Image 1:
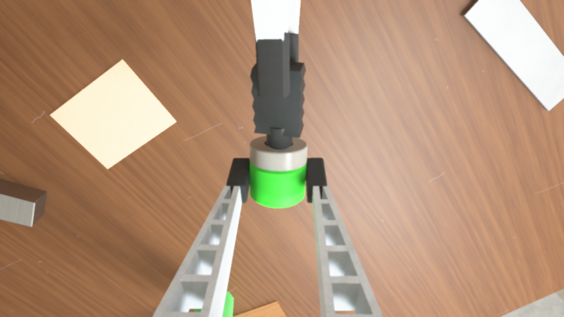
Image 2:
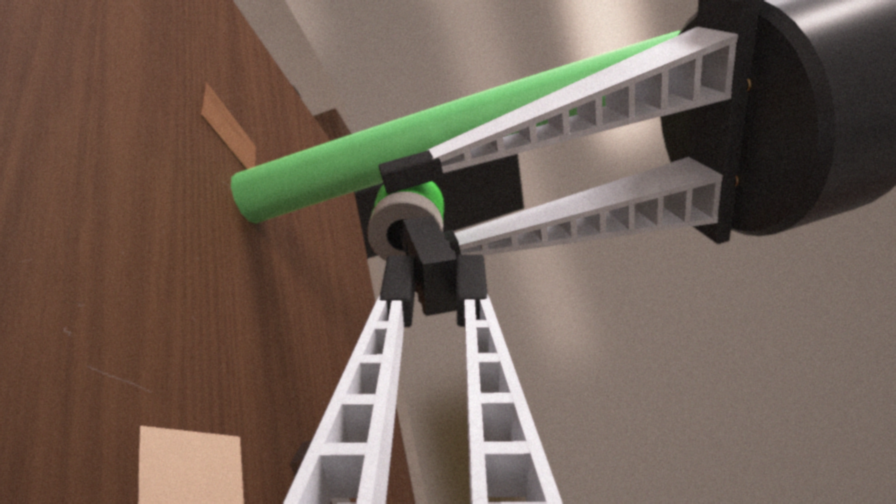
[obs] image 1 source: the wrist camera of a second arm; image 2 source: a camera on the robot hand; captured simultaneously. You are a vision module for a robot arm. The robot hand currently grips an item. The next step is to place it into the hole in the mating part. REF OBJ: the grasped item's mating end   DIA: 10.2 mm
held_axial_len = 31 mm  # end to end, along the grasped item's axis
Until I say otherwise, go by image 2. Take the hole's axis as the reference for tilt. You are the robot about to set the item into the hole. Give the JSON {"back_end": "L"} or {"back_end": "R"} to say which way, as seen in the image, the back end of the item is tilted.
{"back_end": "R"}
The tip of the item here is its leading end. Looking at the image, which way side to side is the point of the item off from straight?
Left
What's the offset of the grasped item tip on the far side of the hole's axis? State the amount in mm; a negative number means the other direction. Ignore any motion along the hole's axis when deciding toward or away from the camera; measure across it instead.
-2
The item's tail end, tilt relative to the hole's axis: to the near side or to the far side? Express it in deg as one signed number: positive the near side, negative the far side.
4.0
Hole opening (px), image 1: (278,143)
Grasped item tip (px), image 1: (279,142)
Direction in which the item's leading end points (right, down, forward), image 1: [0.01, 0.81, 0.59]
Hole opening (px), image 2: (404,235)
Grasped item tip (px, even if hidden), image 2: (416,234)
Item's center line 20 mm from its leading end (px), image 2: (430,267)
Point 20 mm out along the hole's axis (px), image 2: (399,270)
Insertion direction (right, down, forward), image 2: [0.01, -0.51, 0.86]
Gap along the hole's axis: 1 mm
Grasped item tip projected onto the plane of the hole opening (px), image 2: (416,232)
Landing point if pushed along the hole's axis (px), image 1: (279,146)
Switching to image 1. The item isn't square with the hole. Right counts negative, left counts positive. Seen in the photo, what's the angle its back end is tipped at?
2.0°
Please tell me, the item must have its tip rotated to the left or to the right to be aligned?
To the left.
